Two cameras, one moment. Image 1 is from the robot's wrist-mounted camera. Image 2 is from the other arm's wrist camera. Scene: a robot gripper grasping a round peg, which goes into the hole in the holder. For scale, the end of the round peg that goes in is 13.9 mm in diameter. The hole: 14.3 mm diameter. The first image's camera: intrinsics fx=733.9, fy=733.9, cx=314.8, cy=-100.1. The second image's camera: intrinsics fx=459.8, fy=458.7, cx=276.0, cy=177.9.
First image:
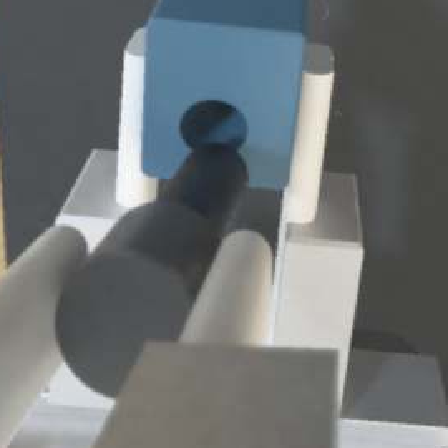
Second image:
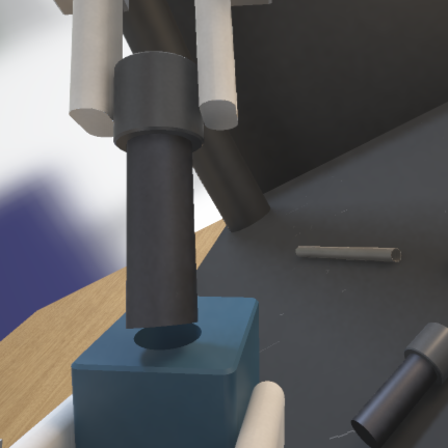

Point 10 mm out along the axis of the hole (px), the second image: [166, 289]
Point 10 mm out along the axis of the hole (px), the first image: [206, 160]
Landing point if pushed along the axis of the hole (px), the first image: [218, 159]
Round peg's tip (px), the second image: [162, 324]
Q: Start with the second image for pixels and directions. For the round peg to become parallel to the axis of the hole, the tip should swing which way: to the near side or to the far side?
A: Far side
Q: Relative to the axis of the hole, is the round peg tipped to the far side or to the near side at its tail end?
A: Far side
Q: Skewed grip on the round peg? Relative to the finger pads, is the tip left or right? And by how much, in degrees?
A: 0°
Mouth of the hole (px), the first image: [213, 128]
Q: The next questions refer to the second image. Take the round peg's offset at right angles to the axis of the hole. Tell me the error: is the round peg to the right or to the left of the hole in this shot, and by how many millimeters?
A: To the left, 1.0 millimeters
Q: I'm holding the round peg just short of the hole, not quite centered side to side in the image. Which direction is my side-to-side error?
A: Leftward.
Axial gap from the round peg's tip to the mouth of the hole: 5.4 mm
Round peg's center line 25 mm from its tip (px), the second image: [160, 202]
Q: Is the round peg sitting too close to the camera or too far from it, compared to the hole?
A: Too close
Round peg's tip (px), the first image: [214, 176]
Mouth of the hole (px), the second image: [168, 334]
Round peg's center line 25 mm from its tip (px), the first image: [184, 227]
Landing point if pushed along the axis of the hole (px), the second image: [163, 350]
